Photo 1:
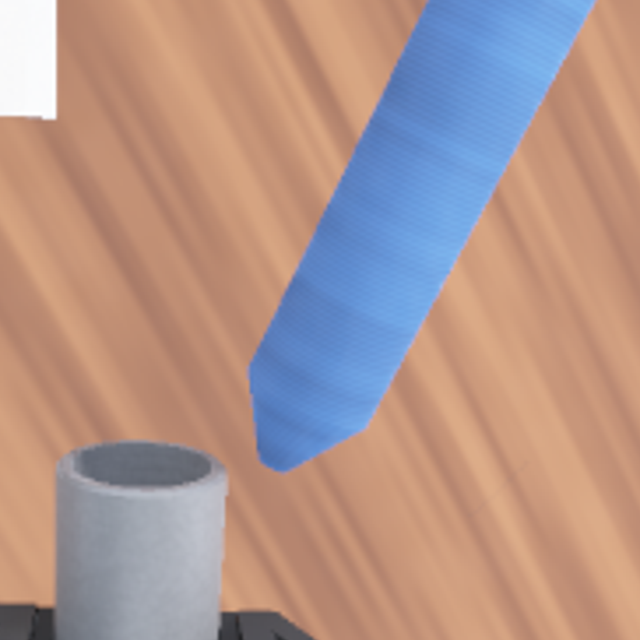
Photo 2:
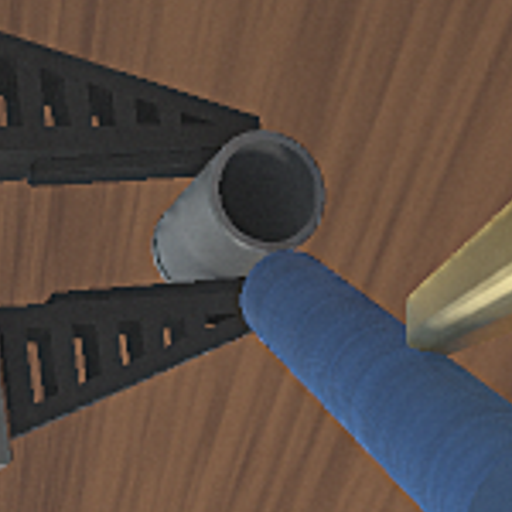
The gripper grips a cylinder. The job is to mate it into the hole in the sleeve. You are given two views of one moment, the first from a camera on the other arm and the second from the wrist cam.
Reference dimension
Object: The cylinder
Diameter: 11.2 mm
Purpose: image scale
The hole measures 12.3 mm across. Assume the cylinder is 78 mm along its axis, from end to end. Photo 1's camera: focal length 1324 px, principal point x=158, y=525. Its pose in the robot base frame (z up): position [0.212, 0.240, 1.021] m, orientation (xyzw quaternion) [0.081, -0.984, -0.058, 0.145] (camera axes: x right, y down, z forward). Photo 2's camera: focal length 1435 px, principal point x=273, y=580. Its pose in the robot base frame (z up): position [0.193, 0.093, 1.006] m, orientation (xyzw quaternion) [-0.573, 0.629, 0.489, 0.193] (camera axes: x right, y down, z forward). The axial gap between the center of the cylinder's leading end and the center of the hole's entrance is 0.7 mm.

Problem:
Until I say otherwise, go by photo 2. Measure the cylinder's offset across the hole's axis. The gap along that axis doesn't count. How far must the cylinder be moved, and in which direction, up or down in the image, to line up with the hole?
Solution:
11.4 mm up
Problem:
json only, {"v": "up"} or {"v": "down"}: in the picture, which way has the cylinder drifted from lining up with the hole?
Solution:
{"v": "down"}
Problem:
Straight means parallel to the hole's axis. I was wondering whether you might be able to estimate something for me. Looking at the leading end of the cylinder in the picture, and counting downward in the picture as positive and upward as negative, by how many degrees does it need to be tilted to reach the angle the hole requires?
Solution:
+22°
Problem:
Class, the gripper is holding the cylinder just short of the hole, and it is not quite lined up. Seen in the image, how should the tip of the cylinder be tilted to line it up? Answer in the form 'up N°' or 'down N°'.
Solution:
down 22°
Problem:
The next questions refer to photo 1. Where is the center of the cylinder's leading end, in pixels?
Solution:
x=272, y=464
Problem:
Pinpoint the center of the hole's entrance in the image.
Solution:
x=141, y=464
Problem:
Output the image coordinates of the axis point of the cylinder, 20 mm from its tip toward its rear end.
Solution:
x=380, y=253
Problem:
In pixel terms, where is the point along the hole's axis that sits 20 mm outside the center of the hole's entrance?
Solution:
x=148, y=232
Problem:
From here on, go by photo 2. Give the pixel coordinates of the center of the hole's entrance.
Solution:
x=268, y=191
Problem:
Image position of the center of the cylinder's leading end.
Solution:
x=273, y=285
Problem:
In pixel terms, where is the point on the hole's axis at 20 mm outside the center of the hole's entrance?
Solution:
x=317, y=148
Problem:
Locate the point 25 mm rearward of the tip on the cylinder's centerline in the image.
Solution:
x=331, y=337
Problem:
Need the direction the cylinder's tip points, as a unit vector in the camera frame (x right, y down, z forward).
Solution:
[-0.25, -0.40, 0.88]
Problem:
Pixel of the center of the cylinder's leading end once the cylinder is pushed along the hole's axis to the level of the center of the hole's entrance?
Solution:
x=271, y=286
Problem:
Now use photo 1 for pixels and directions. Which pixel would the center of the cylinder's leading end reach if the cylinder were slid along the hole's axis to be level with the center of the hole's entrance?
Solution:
x=272, y=471
